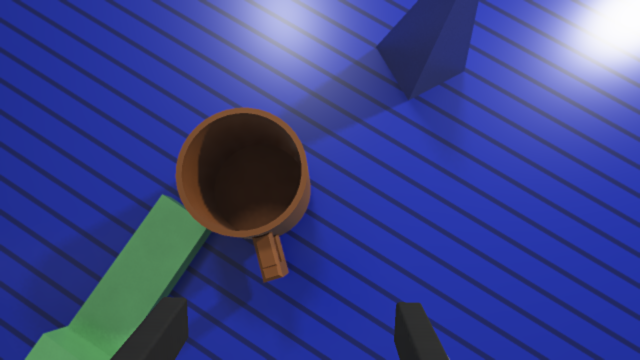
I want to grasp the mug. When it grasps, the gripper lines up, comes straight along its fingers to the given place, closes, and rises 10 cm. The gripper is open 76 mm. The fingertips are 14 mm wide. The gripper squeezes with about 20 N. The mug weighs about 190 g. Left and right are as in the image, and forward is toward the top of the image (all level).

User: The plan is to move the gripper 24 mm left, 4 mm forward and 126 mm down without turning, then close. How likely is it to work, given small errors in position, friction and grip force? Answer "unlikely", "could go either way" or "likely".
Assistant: could go either way

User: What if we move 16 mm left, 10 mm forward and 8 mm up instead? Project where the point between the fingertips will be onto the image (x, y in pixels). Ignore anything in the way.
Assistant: (244, 295)

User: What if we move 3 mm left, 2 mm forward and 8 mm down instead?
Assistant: (286, 312)
